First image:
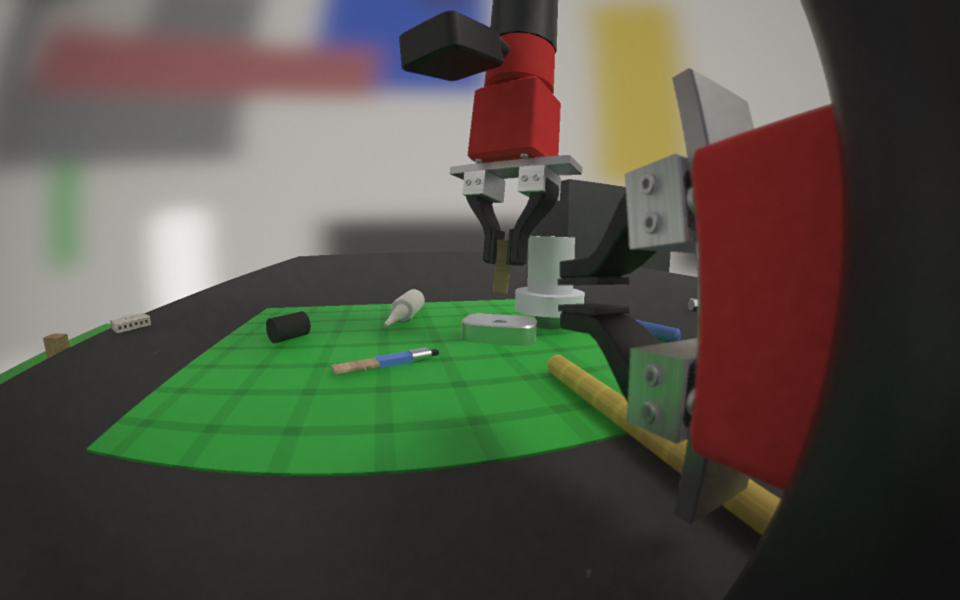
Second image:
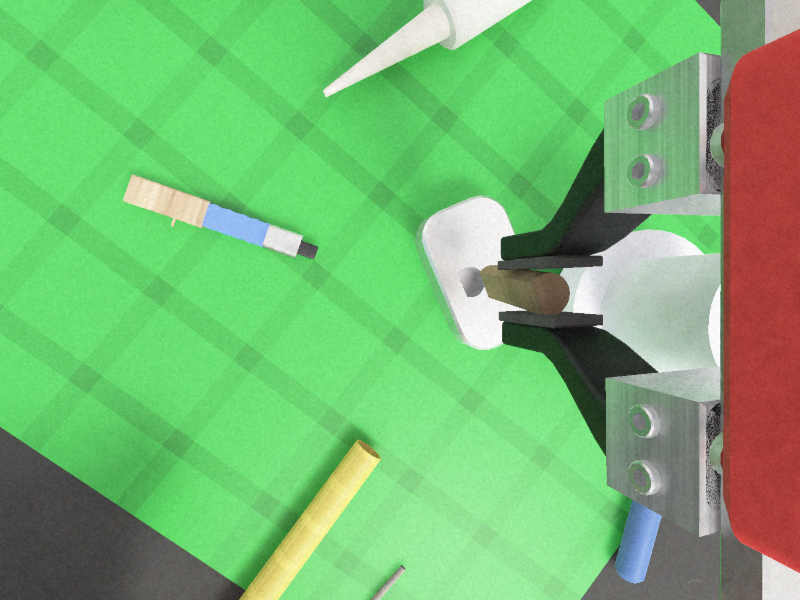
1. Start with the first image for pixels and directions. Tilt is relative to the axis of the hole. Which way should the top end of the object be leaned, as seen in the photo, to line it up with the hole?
Left
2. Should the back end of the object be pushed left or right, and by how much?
Left, 5°
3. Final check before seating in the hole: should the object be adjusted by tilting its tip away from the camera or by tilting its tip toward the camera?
It should be adjusted by tilting its tip 2° toward the camera.
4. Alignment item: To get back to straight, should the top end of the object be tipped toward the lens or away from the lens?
The top end should be tipped 2° away from the lens.
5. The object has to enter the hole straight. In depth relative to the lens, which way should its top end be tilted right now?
Away from the lens
